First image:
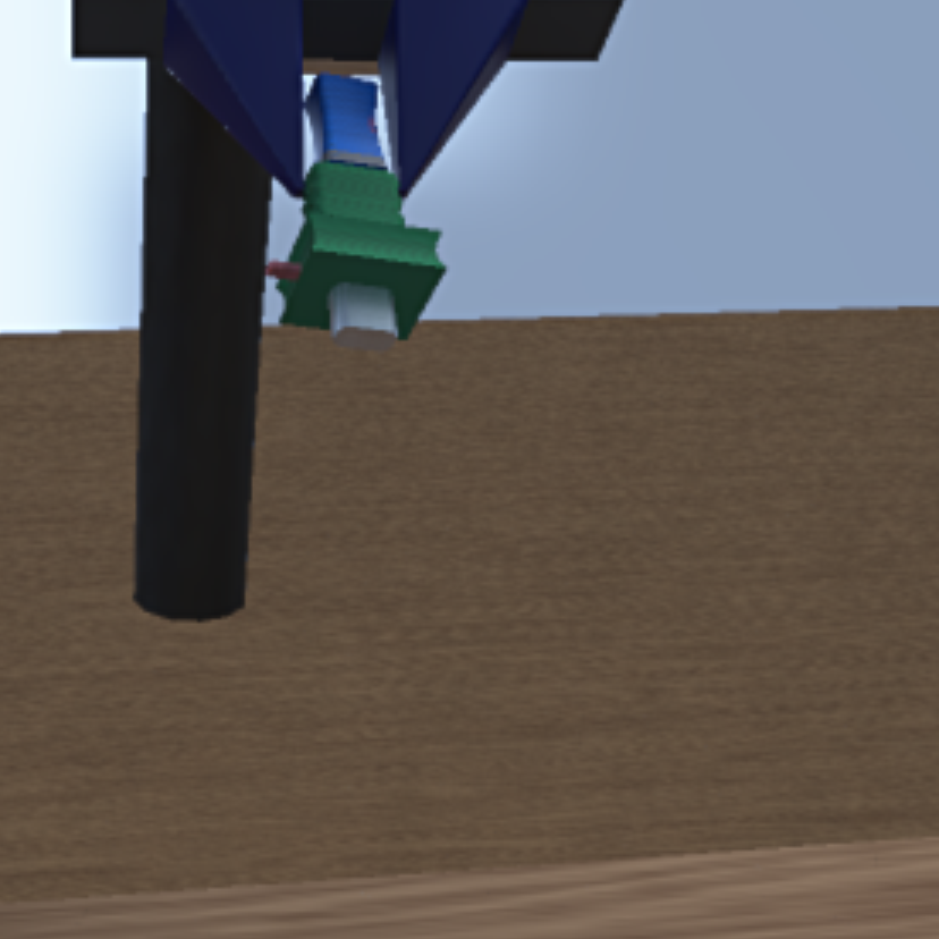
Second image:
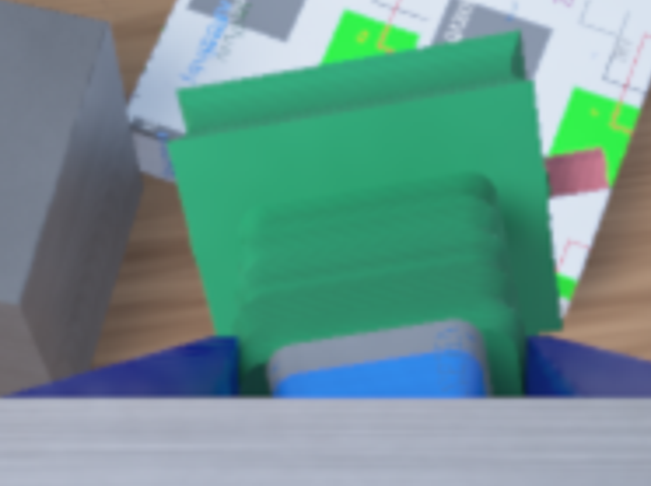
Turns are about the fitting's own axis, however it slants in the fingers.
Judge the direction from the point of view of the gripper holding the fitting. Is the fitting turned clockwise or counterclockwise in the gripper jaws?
counterclockwise
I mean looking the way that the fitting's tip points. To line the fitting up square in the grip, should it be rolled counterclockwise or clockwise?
clockwise
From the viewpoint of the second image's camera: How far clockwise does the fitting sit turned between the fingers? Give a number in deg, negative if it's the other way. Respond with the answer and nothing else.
-10.5
